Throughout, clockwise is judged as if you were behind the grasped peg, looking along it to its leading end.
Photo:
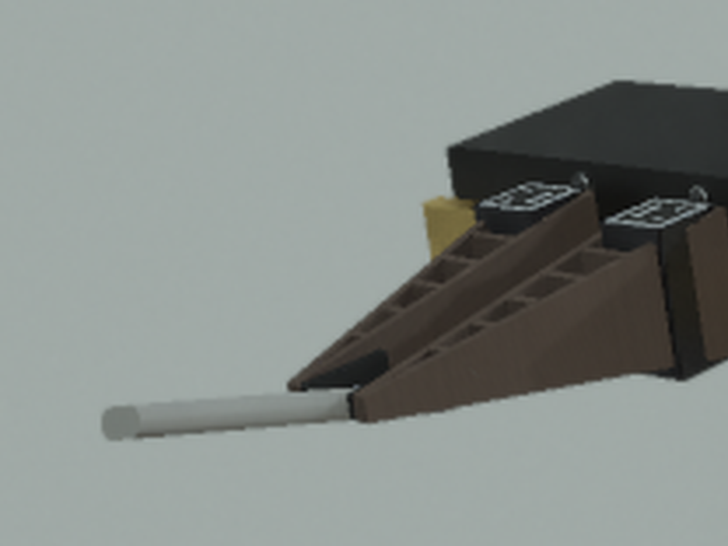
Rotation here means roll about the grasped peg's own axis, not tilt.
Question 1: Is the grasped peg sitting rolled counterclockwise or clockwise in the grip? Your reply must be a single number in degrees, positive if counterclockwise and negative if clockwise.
-12
